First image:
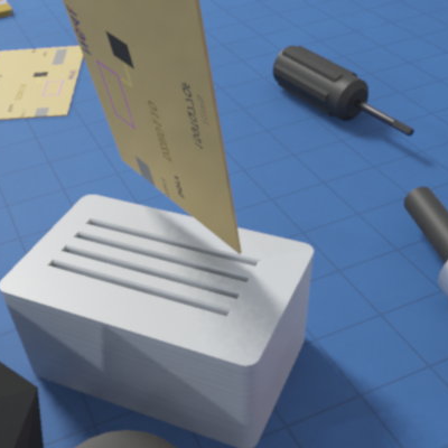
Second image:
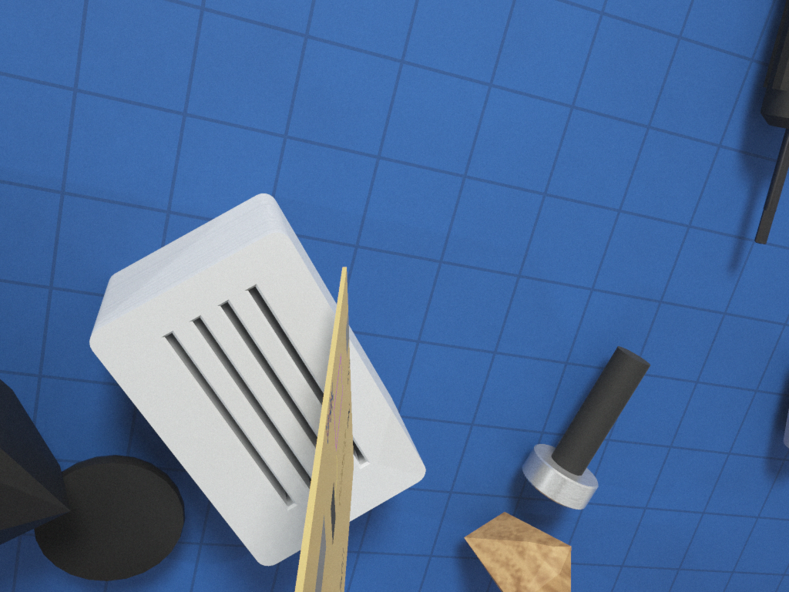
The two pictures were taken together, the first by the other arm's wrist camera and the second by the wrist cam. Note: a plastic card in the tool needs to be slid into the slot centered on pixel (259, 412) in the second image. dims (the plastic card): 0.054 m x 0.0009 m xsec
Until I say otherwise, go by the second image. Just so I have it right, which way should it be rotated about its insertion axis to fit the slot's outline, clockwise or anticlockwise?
Anticlockwise
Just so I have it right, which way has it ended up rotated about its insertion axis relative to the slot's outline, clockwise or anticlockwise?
Clockwise
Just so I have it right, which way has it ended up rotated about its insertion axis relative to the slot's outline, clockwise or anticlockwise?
Clockwise
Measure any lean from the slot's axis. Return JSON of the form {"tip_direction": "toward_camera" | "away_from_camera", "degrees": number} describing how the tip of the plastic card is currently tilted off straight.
{"tip_direction": "toward_camera", "degrees": 5}
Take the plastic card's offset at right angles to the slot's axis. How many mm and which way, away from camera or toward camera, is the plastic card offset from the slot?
7.2 mm toward the camera.
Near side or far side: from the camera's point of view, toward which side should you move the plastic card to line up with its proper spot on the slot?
Far side
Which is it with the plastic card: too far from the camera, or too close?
Too close to the camera, 7.2 mm.
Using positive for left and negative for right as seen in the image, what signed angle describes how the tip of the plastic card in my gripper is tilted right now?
-15°
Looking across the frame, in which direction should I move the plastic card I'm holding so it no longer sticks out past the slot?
To the left.
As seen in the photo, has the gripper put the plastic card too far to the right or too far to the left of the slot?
It has put it too far to the right.
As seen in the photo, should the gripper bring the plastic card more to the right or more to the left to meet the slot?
It should bring it more to the left.
